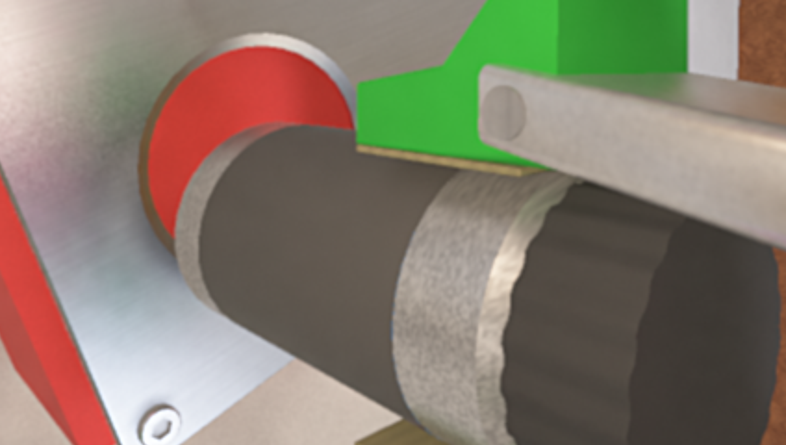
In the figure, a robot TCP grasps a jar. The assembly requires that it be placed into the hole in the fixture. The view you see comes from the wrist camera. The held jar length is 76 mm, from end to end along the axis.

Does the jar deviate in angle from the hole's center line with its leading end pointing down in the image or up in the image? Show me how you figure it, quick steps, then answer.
Leading end at (266, 217)
50 mm back along its center line: (492, 288)
If it were straight, that would be at (483, 274)
The difference has a component of 12.4 px down in the image
At about 9.35 px/mm, that's 12.4 / 9.35 = 1.3 mm
Its rear end leans asin(1.3 / 50) = 1° that way, so its leading end points up in the image
So: Up

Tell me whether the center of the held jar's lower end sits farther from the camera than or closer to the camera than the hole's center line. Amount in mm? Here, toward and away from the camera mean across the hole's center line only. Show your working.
Leading end at (266, 217), hole at (267, 156)
Gap along the axis ≈ 7.7 mm
Pushed straight in, it lands at (245, 211)
Its miss has a component of 7.6 px closer to the camera
Scale that way ≈ 5.25 px/mm
Offset = 7.6 / 5.25 = 1.4 mm
So: Closer, 1.4 mm

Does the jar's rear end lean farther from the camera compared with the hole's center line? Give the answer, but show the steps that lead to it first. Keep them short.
If it were straight, the jar would be seen about 29° from end-on
It's seen about 32° from end-on
Its rear end leans 32 - 29 = 3° farther from the camera, so its leading end points closer to the camera
So: Yes
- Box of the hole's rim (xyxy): [151, 45, 360, 270]
